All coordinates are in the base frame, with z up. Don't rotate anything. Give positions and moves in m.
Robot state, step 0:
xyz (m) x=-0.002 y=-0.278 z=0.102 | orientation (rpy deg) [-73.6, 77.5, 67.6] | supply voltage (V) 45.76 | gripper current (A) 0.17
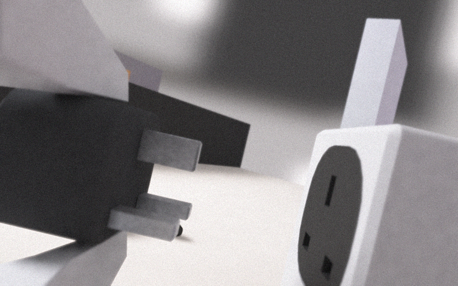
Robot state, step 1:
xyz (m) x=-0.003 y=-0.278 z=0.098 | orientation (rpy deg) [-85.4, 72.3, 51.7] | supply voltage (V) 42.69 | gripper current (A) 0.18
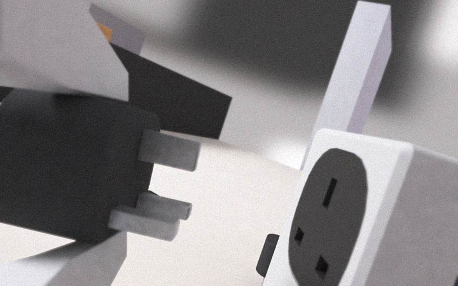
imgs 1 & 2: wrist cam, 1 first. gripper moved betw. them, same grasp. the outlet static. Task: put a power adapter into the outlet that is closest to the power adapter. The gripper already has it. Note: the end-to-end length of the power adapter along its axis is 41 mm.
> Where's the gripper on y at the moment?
-0.278 m
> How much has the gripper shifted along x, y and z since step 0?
x=-0.001 y=0.000 z=-0.004
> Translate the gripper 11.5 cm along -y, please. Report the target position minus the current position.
x=0.000 y=-0.115 z=0.000
